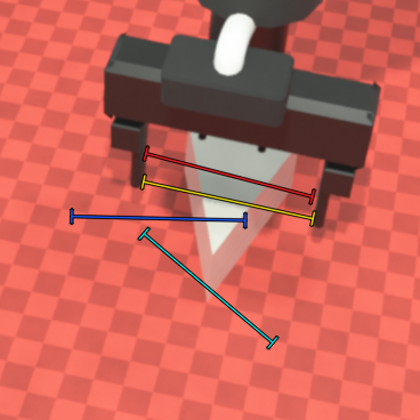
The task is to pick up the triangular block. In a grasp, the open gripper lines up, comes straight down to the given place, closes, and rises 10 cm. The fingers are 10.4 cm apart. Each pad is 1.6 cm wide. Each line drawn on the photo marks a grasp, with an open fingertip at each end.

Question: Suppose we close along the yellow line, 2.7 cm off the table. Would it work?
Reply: Yes.
